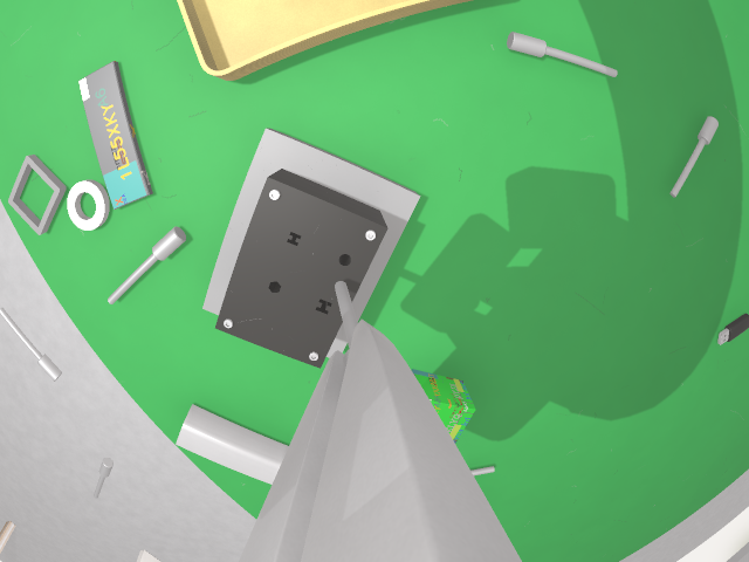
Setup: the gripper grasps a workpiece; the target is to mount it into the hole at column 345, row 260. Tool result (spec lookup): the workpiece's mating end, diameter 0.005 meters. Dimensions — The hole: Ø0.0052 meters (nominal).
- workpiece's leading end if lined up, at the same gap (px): (345, 264)
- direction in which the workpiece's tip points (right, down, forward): [-0.20, -0.42, 0.89]
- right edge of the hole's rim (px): (351, 260)

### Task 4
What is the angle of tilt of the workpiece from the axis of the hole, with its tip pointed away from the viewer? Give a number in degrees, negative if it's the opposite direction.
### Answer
-3.0
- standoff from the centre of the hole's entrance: 5.8 mm
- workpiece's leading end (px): (340, 286)
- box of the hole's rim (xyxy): [338, 254, 351, 265]

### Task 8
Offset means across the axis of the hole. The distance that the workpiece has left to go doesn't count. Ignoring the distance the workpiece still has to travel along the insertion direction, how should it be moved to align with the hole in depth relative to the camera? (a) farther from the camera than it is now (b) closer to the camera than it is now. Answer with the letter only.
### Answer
b

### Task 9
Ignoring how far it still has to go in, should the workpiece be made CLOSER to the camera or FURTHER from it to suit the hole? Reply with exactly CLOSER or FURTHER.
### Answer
CLOSER

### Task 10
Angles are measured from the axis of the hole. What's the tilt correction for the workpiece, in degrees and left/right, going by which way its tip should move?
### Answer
6.7° right

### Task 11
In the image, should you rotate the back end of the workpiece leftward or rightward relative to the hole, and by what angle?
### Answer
Leftward, 6.7°
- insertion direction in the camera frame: [-0.08, -0.37, 0.93]
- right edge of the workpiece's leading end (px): (346, 286)
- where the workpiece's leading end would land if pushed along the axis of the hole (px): (340, 281)
